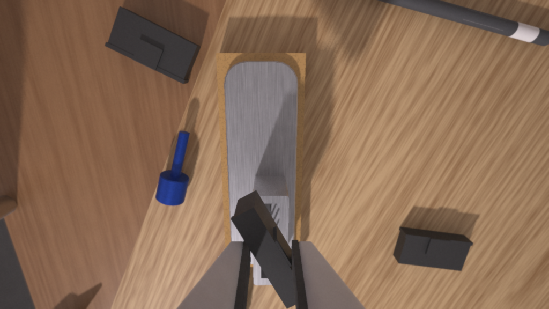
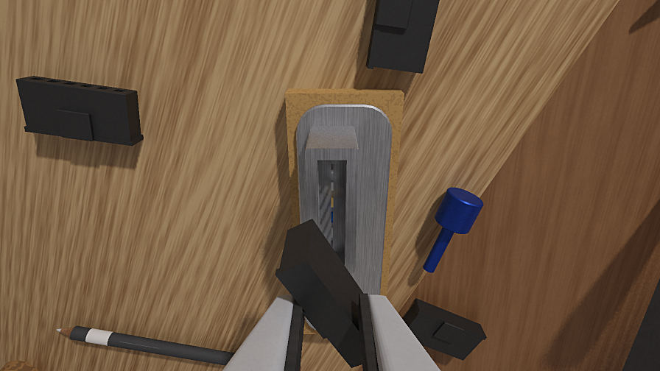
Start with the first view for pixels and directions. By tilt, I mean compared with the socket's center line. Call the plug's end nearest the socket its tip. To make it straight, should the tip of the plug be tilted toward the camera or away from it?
The tip should be tilted 3.5° toward the camera.
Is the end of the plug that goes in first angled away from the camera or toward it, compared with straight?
away
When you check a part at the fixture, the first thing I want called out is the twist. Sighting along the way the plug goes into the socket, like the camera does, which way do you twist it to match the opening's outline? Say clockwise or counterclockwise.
clockwise
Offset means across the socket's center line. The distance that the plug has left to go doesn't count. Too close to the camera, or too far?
Too close.
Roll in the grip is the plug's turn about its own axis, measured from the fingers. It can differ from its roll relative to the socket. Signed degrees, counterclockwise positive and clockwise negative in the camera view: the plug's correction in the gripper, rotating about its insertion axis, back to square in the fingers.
-28.8°
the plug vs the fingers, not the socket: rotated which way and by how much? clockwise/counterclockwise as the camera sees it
counterclockwise, 28.8°
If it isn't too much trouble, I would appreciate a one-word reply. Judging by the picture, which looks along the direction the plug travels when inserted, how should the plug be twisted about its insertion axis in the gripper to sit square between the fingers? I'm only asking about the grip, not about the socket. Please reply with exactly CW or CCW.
CW
